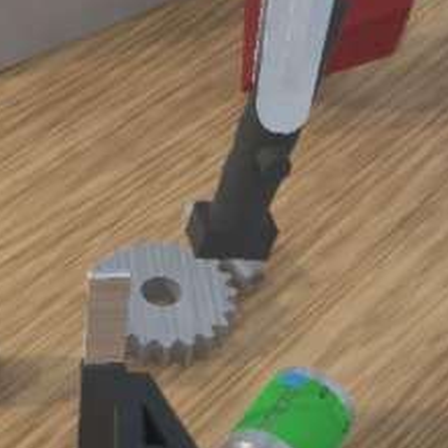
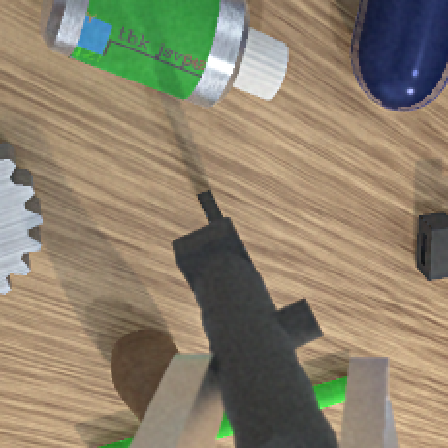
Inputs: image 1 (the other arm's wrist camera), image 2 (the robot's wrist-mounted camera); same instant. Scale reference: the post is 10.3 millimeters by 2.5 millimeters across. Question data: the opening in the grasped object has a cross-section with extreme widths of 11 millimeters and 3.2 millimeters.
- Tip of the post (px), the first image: x=110, y=271
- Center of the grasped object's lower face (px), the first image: x=225, y=245
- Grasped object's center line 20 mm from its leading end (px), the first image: x=250, y=178
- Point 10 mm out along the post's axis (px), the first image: x=112, y=240
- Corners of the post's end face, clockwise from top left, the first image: x=90, y=270, x=128, y=269, x=129, y=272, x=91, y=274
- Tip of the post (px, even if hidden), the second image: x=291, y=372
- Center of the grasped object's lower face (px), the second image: x=224, y=274
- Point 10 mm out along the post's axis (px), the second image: x=305, y=400
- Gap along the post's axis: 2.6 mm
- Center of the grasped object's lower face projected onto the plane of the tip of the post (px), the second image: x=221, y=267
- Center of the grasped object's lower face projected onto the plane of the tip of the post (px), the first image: x=224, y=253

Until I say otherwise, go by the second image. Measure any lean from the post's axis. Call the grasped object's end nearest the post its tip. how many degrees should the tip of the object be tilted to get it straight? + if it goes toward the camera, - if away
+9.4°

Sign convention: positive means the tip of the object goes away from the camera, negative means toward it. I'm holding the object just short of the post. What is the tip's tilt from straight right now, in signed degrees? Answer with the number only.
9.4

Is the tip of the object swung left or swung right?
It's swung right.

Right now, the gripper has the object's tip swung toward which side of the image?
Right

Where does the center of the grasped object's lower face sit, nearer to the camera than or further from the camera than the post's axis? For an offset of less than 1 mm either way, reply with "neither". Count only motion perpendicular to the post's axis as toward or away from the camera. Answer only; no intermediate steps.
Nearer

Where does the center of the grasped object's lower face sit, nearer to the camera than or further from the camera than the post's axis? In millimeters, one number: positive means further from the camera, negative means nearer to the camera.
-28.8

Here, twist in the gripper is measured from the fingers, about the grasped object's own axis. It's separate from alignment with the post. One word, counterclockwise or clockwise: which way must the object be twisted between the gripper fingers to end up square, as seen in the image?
clockwise

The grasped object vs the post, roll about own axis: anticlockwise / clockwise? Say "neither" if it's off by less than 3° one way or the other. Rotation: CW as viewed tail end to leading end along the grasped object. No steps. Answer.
Anticlockwise

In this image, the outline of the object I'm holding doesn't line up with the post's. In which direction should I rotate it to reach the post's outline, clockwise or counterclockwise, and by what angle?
Clockwise, 4.4°.

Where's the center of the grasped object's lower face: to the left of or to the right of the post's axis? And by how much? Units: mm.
3.4 mm left

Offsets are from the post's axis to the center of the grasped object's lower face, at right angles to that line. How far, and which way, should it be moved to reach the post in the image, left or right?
3.4 mm right
